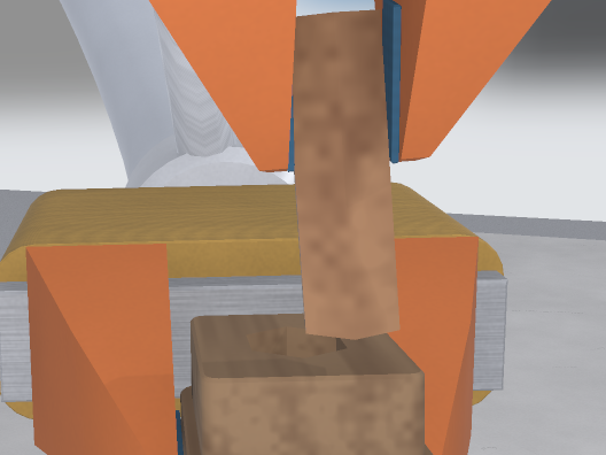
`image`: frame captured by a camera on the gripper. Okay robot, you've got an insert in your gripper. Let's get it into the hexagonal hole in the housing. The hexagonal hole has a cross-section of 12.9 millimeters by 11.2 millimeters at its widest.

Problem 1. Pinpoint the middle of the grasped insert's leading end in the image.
(350, 324)
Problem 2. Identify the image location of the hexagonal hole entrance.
(295, 341)
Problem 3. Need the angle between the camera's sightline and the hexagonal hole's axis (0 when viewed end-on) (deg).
73°
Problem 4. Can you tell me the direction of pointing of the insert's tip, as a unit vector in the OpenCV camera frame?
[0.08, 0.99, 0.07]
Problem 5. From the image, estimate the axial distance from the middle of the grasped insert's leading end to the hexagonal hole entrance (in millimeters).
5.2 mm
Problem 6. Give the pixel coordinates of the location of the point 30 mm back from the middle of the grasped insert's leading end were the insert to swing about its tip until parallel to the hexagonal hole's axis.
(348, 43)
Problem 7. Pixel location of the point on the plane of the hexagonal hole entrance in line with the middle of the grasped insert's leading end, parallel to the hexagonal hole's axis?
(350, 371)
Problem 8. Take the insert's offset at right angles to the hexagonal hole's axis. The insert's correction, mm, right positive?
-6.2 mm
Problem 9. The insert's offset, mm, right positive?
6.2 mm
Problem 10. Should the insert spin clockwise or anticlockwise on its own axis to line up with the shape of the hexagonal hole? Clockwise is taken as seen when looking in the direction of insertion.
anticlockwise
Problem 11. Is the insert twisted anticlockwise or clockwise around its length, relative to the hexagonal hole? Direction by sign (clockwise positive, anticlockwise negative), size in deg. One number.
8
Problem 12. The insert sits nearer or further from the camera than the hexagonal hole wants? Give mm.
Nearer, 10.5 mm.
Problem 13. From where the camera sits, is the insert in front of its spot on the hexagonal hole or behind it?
in front
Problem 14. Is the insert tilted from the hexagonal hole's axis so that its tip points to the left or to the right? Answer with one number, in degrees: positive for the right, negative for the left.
3
